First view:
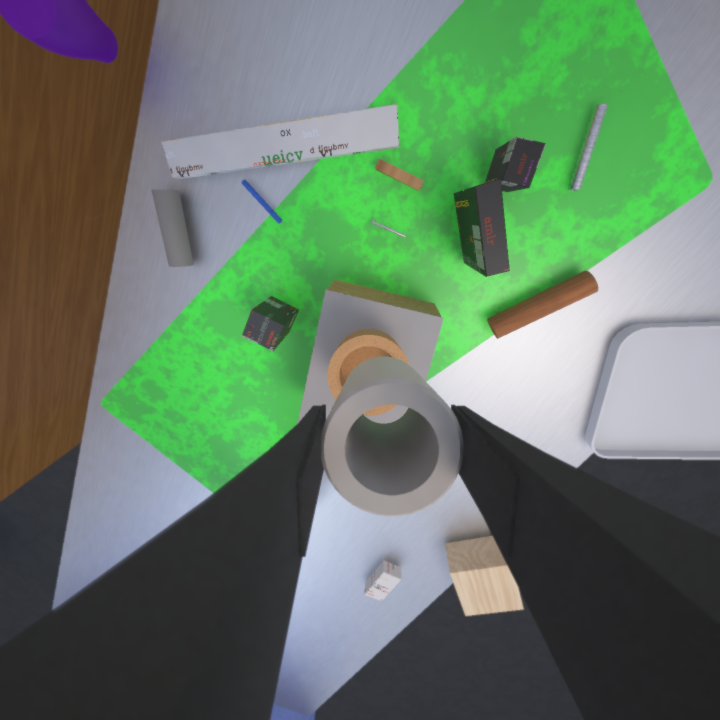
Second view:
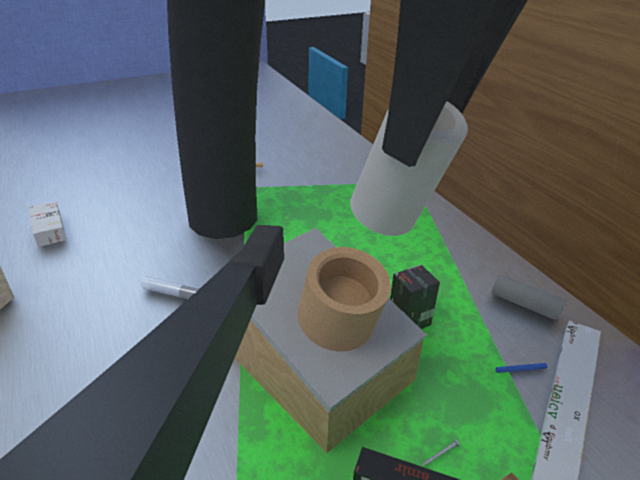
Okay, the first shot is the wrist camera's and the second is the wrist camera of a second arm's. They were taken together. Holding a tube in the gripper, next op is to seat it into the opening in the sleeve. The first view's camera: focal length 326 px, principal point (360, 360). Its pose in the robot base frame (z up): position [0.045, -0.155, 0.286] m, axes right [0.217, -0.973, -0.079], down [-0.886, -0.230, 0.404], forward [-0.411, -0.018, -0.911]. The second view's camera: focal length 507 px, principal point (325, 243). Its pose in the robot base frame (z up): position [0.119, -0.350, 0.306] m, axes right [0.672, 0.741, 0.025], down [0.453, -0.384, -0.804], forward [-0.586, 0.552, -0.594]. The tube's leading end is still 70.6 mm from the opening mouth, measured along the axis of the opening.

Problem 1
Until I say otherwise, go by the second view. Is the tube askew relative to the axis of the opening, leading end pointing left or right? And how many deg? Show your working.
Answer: Leading end at (383, 209)
30 mm back along its center line: (403, 168)
If it were straight, that would be at (399, 165)
The difference has a component of 5.1 px right
At about 2.05 px/mm, that's 5.1 / 2.05 = 2.5 mm
Its back end leans asin(2.5 / 30) = 5° that way, so its leading end points left
So: Left, 5 degrees

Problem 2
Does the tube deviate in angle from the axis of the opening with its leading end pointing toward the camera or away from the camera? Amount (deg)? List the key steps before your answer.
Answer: Leading end at (383, 209)
30 mm back along its center line: (403, 168)
If it were straight, that would be at (399, 165)
The difference has a component of 0.4 px toward the camera
At about 1.19 px/mm, that's 0.4 / 1.19 = 0.3 mm
Its back end leans asin(0.3 / 30) = 1° that way, so its leading end points away from the camera
So: Away, 1 degree

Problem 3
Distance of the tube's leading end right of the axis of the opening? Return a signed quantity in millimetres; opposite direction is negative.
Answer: 5.0

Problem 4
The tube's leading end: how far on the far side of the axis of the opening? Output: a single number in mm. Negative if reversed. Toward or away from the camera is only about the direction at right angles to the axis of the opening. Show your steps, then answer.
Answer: The second view: leading end at (383, 209), opening at (349, 278)
The first view: leading end at (383, 397), opening at (368, 376)
Let g be the gap along the axis, d the offset away from the second view's camera, and s the offset to the right in the second view
s ≈ 5.0 mm
In the second view it looks 40.4 mm out along the axis: 0.66 g + 0.75 d - 0.01 s = 40.4
In the first view it looks 6.4 mm across the axis (right is positive): -0.95 d - 0.31 s = 6.4
Solving: g = 70.8 mm, d = -8.4 mm
So: -8.4
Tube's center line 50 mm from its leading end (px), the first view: (389, 434)
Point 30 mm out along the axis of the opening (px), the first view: (369, 388)
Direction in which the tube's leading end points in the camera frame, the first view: [0.04, -0.10, 0.99]
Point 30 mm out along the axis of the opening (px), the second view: (360, 247)
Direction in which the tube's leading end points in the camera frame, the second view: [-0.26, 0.64, 0.73]
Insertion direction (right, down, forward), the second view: [-0.18, 0.67, 0.71]
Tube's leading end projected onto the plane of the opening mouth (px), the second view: (353, 290)
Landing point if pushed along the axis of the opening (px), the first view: (378, 365)

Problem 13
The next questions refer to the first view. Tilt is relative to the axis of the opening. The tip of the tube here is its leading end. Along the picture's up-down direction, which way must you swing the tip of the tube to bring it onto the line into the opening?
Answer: Upward

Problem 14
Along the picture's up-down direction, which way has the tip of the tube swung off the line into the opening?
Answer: Downward
